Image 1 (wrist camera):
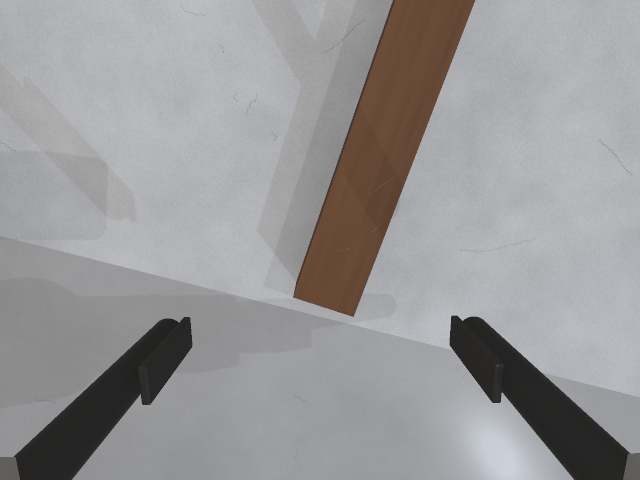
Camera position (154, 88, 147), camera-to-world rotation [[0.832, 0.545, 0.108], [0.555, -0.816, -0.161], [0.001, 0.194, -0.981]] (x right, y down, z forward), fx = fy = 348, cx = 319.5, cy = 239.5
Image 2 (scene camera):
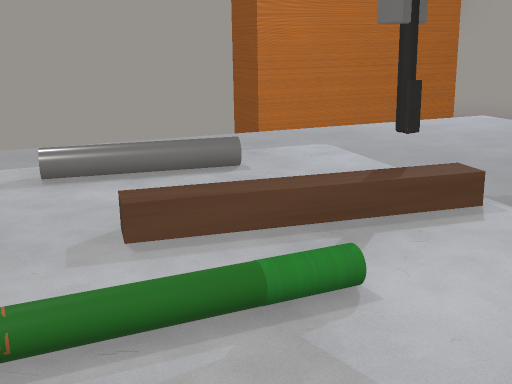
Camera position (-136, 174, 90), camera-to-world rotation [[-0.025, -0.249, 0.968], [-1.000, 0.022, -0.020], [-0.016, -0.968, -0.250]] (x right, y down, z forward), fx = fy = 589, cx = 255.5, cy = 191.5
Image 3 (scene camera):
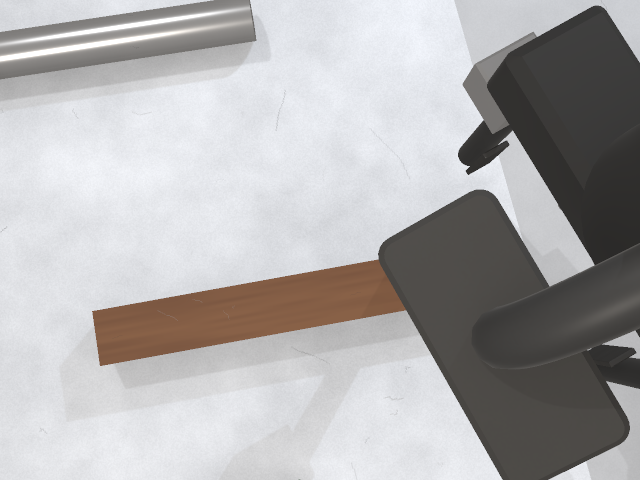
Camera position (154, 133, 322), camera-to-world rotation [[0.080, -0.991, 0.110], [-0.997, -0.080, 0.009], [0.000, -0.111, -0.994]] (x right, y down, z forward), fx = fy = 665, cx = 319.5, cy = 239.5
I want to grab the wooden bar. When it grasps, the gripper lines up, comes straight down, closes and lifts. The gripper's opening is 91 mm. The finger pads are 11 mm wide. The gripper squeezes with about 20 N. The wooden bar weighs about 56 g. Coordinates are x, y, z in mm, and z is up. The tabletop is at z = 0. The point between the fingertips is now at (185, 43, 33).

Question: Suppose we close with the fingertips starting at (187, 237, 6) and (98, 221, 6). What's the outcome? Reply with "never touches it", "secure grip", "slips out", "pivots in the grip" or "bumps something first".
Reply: secure grip
